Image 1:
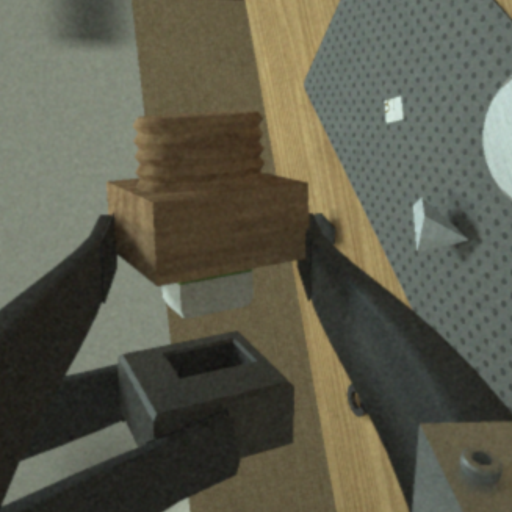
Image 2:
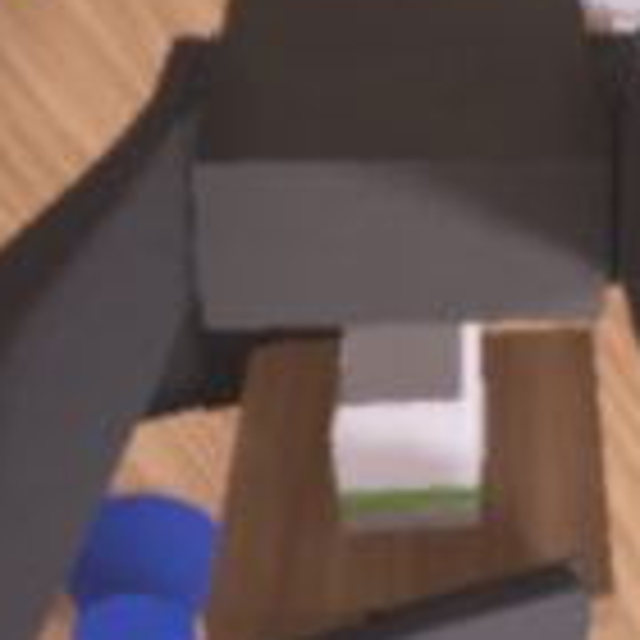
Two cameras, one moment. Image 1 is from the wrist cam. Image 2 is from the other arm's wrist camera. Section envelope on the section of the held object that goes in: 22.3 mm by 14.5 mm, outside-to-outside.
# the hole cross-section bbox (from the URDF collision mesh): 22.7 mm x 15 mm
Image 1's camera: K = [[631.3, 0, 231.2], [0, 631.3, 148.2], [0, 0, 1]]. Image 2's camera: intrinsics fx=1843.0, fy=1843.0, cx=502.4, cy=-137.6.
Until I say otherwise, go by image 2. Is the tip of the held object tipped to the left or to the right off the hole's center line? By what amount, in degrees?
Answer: Left, 4°
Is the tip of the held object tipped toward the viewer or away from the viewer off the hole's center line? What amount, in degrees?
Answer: Away, 1°
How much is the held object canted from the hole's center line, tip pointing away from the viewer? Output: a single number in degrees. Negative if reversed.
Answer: 1
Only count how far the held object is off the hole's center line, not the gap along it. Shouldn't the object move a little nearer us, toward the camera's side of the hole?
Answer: No
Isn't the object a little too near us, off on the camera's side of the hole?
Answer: Yes
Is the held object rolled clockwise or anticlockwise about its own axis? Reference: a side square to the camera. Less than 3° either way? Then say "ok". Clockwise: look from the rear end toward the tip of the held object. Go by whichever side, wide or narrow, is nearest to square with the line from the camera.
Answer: Anticlockwise
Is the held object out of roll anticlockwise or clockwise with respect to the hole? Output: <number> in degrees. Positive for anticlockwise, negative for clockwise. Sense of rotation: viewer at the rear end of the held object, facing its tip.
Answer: 2
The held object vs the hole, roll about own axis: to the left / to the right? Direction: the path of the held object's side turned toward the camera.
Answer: Left
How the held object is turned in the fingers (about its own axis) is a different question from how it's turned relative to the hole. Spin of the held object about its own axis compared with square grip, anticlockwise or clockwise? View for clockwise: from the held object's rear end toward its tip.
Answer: Anticlockwise
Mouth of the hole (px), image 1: [208, 357]
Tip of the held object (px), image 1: [208, 305]
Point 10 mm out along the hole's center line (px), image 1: [208, 325]
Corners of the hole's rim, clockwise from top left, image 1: [165, 353], [232, 339], [253, 360], [181, 376]
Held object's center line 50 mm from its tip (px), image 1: [199, 133]
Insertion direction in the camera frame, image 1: [0.01, 0.99, 0.16]
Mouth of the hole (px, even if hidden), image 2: [450, 186]
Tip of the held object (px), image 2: [405, 344]
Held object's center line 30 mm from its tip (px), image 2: [426, 558]
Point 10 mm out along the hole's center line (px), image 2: [450, 265]
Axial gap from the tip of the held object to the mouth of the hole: 19 mm
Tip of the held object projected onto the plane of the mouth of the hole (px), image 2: [403, 197]
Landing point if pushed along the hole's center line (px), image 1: [208, 365]
